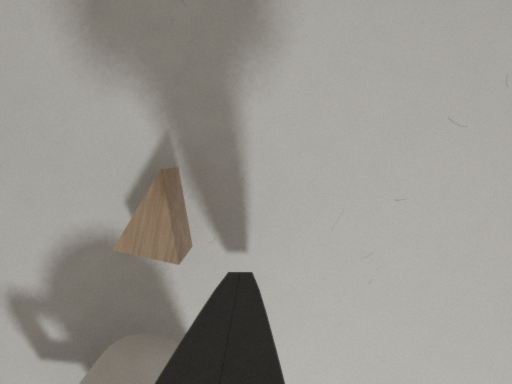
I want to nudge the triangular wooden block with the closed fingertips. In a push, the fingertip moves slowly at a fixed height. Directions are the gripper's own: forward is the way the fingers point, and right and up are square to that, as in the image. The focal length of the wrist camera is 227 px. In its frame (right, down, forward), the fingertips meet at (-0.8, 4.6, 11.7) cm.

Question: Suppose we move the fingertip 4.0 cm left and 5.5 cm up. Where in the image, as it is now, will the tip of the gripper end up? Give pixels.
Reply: (155, 174)

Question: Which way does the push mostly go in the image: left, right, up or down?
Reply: up

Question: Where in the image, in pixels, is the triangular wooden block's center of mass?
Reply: (160, 222)

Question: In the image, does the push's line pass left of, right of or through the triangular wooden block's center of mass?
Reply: Right of it

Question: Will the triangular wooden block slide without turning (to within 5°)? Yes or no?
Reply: No

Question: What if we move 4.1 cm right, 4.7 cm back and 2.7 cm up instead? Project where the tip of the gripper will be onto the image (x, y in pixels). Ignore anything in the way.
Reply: (367, 278)

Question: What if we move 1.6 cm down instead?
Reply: (241, 308)
